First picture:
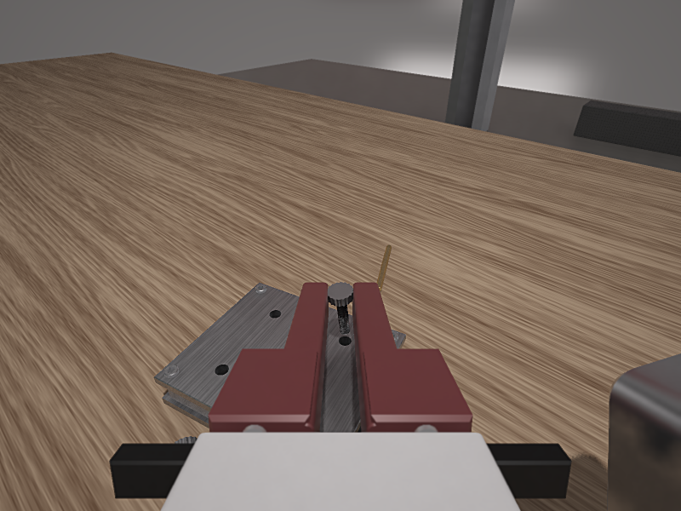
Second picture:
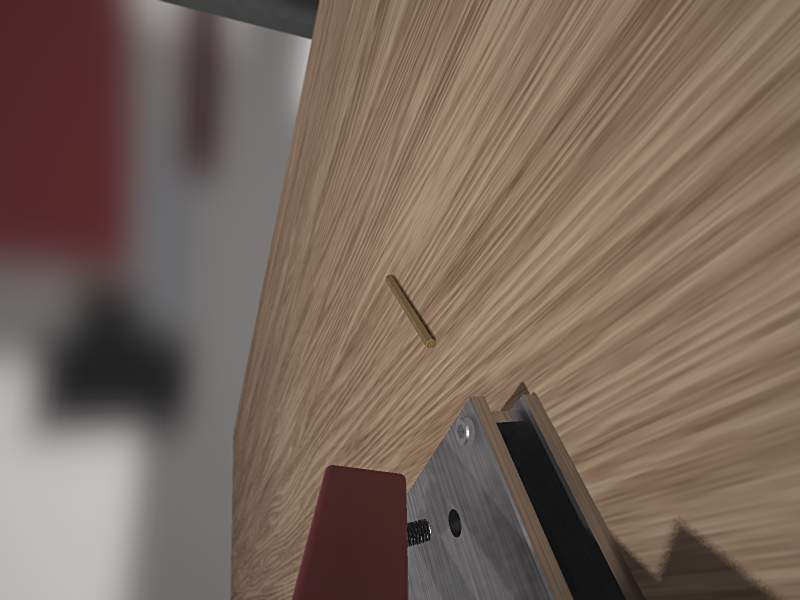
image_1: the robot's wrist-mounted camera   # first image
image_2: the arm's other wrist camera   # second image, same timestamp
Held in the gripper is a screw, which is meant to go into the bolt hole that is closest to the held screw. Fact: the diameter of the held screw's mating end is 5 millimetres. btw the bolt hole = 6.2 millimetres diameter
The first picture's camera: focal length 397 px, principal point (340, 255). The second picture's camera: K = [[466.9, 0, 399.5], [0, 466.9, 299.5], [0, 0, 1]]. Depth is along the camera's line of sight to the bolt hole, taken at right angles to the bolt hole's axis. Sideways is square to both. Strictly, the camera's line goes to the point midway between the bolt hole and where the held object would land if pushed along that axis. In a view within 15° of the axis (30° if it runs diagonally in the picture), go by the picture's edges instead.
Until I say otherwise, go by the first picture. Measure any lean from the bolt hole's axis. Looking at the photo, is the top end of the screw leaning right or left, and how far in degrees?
Left, 5.6°
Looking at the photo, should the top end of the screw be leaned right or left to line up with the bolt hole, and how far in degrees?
Right, 5.6°
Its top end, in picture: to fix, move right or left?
right
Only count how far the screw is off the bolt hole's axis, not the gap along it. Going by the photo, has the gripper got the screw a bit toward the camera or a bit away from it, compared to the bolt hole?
A bit toward the camera, 0.8 mm.
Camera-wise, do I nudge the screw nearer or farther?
farther
